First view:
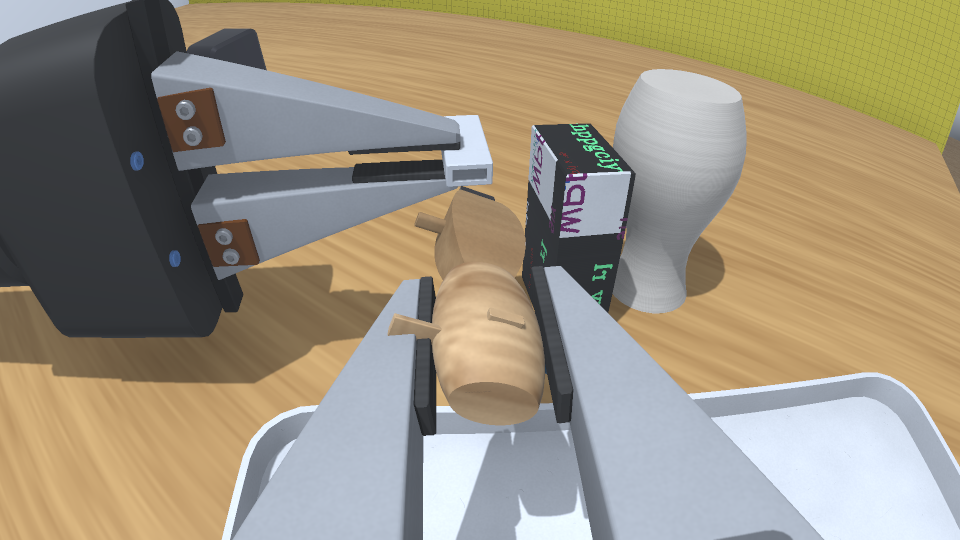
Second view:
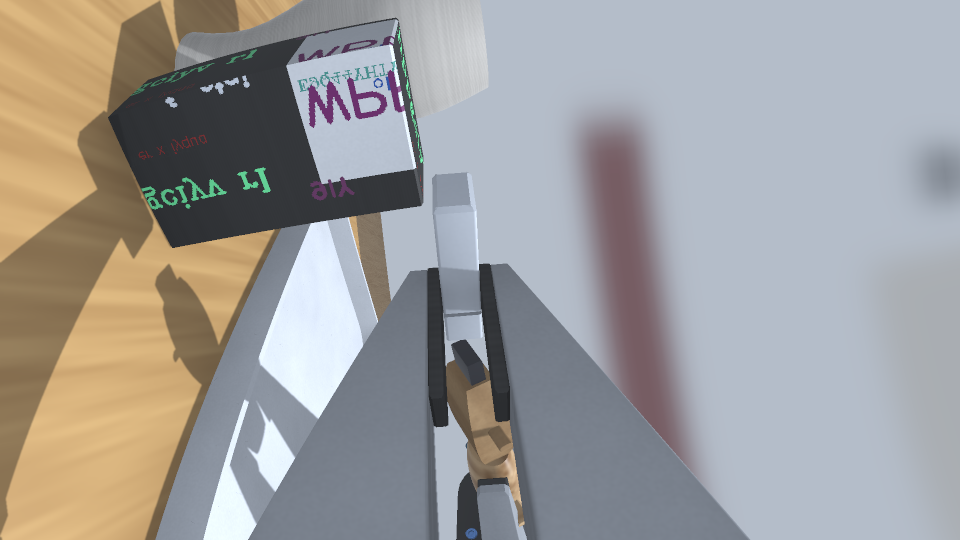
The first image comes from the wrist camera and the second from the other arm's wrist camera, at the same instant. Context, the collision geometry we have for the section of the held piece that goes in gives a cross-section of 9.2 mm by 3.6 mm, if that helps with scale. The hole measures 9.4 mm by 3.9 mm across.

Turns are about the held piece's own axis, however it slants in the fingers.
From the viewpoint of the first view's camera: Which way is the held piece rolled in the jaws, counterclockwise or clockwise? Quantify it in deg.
Clockwise, 27 degrees
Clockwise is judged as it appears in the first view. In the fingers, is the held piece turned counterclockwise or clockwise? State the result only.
Clockwise
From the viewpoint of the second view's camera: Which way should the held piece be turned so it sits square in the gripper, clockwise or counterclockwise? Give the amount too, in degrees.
Clockwise, 27 degrees
